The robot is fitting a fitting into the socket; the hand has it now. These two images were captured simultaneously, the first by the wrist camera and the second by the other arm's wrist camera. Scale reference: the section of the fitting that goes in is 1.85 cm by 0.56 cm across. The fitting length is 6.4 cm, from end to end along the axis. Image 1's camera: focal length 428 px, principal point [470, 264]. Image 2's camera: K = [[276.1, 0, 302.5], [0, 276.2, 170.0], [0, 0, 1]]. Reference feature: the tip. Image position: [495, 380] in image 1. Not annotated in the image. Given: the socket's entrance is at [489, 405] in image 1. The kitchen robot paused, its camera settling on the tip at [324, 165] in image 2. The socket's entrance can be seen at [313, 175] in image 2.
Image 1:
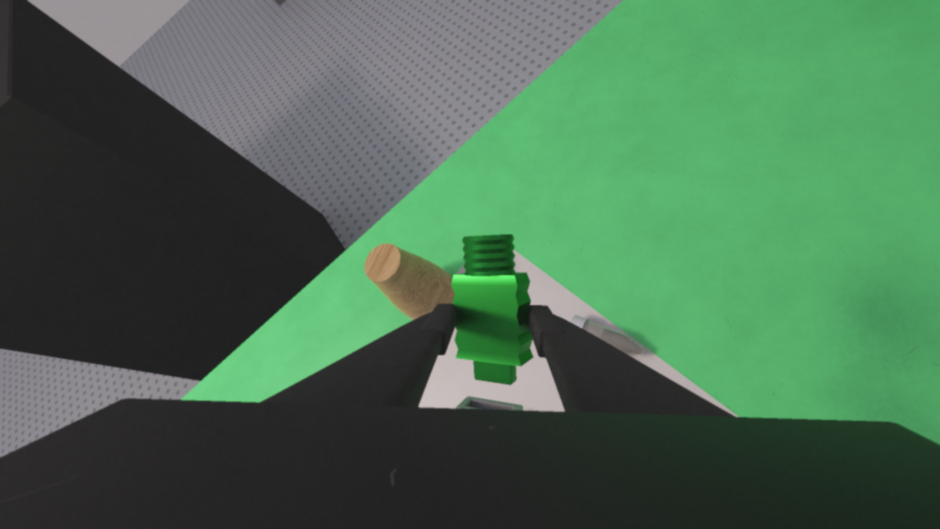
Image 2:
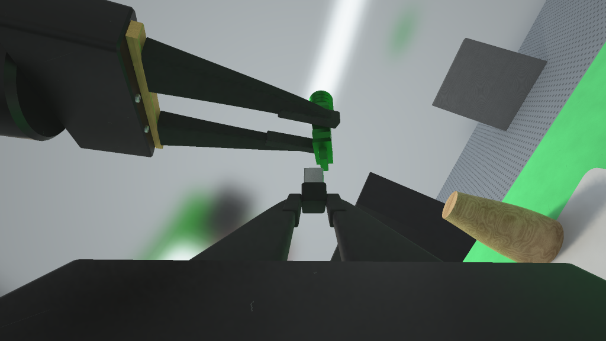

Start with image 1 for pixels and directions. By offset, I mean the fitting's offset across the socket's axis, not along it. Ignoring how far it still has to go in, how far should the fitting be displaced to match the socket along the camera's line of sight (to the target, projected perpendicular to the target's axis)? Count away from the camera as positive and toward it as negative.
-8 mm

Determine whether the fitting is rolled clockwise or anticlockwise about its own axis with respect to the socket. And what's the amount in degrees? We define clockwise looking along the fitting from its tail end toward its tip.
8 deg clockwise

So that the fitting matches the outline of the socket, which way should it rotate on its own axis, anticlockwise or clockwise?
anticlockwise

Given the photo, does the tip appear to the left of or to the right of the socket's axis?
right

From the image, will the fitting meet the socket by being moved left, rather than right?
Yes

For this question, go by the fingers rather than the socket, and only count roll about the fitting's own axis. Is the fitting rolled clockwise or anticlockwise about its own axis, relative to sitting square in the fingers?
clockwise

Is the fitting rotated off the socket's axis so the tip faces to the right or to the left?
right
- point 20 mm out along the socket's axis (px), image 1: [489, 360]
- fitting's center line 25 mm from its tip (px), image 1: [492, 324]
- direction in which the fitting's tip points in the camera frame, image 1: [0.05, 1.00, 0.08]
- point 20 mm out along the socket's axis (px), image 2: [312, 151]
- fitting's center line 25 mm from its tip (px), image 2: [322, 137]
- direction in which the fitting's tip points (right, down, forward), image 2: [0.01, 0.88, -0.48]
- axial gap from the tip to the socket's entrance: 8 mm
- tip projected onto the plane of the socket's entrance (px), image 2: [324, 175]
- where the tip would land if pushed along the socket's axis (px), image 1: [495, 398]
